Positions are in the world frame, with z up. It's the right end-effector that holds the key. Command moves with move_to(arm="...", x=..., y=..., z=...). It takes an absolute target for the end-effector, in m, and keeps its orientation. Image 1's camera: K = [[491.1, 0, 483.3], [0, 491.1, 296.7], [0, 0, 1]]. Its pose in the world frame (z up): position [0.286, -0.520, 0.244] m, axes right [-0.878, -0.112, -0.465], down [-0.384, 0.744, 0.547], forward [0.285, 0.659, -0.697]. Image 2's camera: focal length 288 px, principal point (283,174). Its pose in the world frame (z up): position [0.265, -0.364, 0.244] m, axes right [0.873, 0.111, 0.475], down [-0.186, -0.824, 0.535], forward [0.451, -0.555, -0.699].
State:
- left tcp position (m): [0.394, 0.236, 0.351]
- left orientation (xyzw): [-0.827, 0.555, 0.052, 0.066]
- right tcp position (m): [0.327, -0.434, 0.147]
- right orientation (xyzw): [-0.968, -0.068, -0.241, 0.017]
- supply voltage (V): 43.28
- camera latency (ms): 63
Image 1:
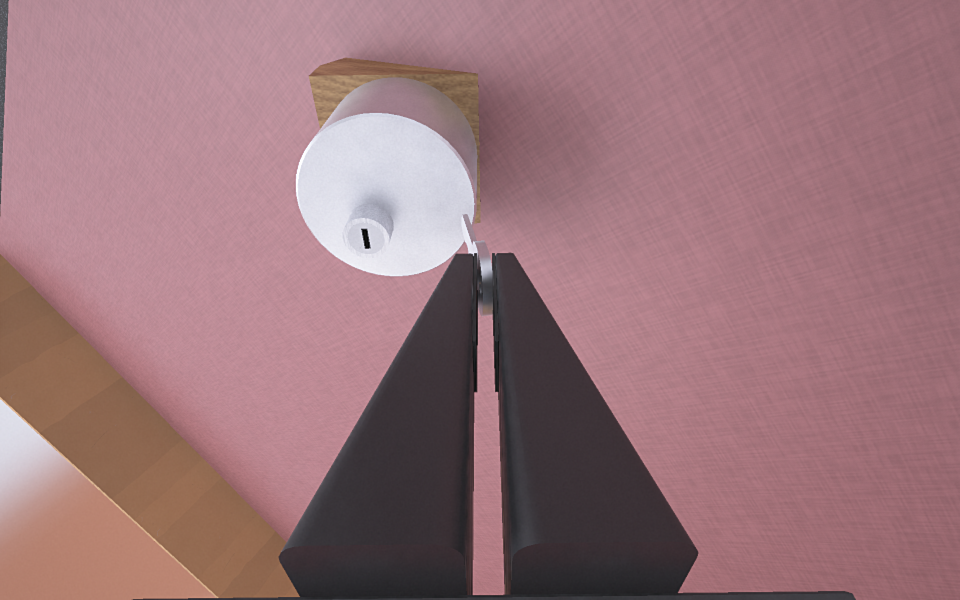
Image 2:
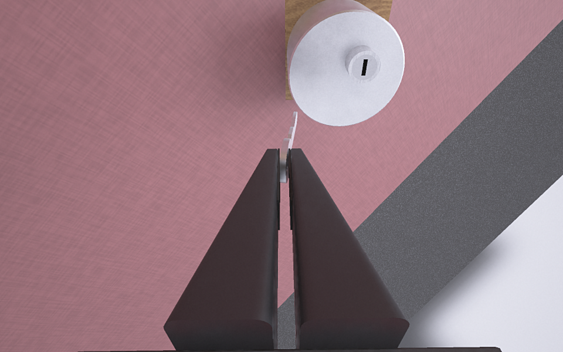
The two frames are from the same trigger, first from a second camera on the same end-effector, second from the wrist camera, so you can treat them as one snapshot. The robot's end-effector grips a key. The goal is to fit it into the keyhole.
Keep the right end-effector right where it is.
move_to(arm="right", x=0.327, y=-0.434, z=0.147)
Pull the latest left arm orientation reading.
[-0.827, 0.555, 0.052, 0.066]
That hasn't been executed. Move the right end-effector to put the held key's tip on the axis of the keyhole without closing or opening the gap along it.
move_to(arm="right", x=0.360, y=-0.411, z=0.166)
